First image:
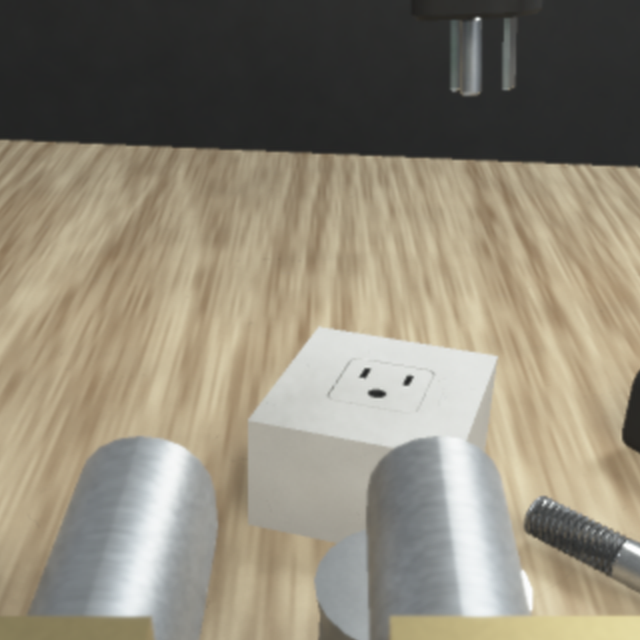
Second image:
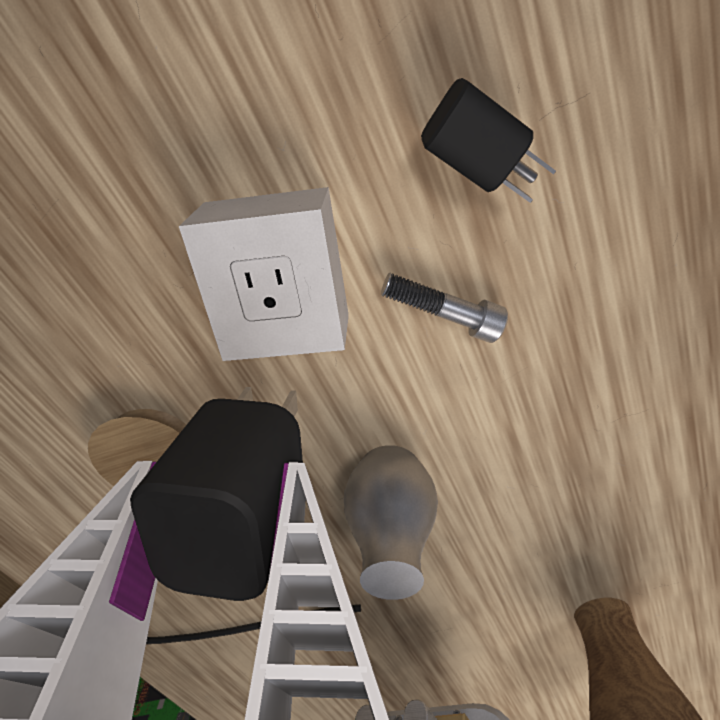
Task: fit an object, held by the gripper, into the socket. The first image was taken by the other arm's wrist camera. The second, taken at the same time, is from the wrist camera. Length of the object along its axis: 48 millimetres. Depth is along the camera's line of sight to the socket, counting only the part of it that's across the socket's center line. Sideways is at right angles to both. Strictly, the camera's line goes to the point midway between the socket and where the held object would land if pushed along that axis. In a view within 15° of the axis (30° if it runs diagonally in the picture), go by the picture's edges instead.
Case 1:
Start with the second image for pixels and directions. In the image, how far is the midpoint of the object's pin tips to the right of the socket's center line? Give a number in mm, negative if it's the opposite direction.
16

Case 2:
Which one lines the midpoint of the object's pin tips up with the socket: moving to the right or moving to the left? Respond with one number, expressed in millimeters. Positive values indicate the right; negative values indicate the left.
-16

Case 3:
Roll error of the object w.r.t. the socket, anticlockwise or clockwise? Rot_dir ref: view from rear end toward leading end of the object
Clockwise

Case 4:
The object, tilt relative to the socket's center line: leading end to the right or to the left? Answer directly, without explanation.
Right

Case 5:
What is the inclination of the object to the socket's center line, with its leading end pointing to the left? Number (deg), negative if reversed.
-9

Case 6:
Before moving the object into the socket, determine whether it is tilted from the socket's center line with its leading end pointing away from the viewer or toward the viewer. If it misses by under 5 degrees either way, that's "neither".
neither

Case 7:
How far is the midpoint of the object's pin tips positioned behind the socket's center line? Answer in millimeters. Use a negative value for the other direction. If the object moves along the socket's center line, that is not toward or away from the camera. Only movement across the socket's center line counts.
-8

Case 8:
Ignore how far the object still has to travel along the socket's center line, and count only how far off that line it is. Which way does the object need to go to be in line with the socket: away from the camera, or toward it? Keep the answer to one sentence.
It needs to go away from the camera.
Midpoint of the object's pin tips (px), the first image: [477, 91]
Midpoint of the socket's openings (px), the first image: [382, 384]
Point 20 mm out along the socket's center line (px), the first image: [387, 319]
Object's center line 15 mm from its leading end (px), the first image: [477, 22]
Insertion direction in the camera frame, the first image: [-0.05, 0.85, 0.53]
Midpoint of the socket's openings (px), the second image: [266, 289]
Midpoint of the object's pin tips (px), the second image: [274, 413]
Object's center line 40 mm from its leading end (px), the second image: [214, 519]
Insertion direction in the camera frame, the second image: [0.04, -0.54, 0.84]
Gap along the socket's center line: 82 mm
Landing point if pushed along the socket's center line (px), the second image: [309, 288]
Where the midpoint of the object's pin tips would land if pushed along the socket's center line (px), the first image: [443, 397]
